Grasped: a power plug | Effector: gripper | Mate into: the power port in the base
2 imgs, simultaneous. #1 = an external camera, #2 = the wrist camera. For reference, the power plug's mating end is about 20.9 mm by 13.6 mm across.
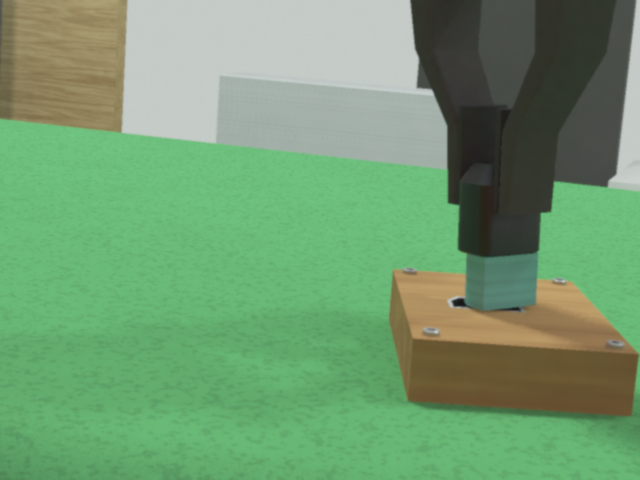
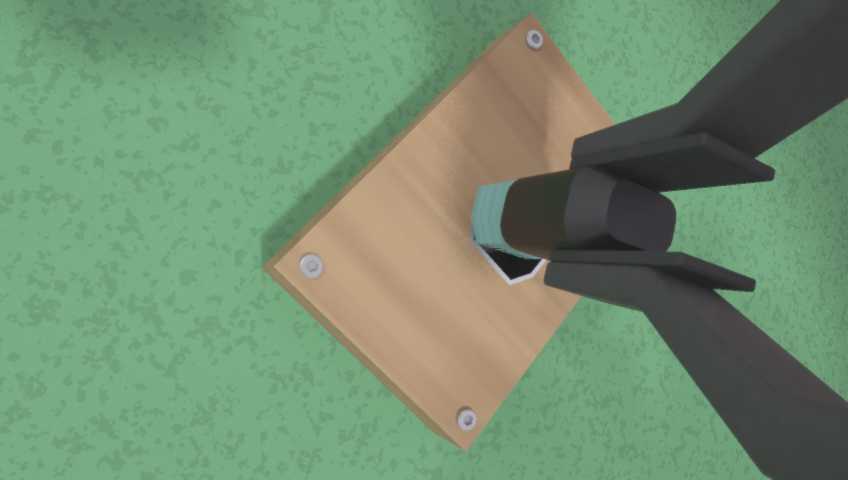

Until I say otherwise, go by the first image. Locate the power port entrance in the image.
[484, 304]
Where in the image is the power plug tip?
[496, 304]
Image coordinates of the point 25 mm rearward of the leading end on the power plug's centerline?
[499, 225]
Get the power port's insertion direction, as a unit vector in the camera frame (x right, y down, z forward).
[-0.07, 0.98, 0.18]
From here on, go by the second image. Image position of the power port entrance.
[508, 240]
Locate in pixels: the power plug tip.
[506, 225]
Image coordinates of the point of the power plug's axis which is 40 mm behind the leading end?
[623, 218]
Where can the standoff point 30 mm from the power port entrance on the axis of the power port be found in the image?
[586, 231]
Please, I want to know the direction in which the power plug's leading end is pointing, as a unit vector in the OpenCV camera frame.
[-0.44, 0.00, 0.90]
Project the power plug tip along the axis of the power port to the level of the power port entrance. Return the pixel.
[505, 225]
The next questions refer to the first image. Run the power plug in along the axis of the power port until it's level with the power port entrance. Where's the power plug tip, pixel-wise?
[496, 306]
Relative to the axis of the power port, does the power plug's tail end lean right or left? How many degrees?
left, 3°
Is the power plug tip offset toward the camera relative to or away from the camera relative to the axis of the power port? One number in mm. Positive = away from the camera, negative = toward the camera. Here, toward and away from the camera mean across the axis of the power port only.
-1
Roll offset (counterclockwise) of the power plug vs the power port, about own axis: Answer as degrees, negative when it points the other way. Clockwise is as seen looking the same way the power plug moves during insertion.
30
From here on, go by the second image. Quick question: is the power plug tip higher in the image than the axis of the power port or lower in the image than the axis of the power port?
higher
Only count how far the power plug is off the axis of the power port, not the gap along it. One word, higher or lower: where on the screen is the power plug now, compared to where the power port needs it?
higher
